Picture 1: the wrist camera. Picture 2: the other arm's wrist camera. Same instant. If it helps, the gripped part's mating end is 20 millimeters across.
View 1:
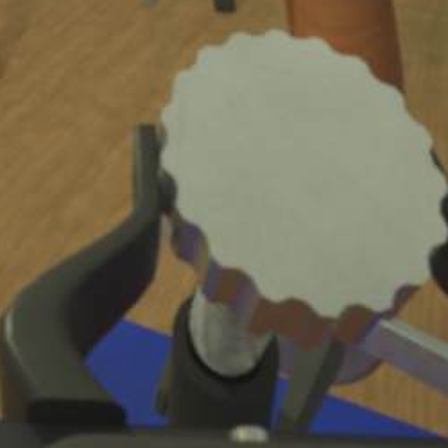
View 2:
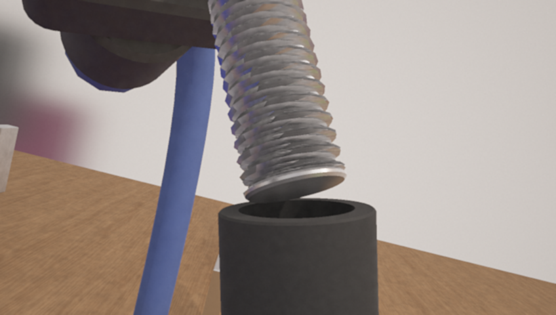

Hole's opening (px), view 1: (225, 339)
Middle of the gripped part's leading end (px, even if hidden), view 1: (225, 330)
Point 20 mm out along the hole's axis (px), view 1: (230, 284)
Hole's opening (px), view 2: (296, 207)
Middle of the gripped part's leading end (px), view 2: (296, 190)
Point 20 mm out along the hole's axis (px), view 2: (293, 99)
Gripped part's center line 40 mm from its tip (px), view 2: (255, 8)
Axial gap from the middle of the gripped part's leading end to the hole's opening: 3.3 mm
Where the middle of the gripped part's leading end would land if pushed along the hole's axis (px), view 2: (297, 208)
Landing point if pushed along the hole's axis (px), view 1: (225, 338)
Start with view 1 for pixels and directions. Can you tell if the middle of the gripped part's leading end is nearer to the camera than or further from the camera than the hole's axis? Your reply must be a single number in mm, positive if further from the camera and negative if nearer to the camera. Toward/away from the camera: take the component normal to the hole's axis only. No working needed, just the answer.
0.3
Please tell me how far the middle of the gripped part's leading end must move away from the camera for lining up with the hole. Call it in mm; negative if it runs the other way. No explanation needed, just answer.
-0.3
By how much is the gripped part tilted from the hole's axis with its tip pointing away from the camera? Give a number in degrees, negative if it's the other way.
19
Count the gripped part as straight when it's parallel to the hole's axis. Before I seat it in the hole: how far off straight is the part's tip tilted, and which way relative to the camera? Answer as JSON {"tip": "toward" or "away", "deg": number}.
{"tip": "away", "deg": 19}
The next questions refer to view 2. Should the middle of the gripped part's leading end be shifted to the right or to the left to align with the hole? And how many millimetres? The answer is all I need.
Left, 0.1 mm
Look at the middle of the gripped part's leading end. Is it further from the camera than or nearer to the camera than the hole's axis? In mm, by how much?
Nearer, 0.2 mm
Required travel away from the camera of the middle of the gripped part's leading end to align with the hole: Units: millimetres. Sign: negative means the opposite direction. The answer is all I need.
0.2
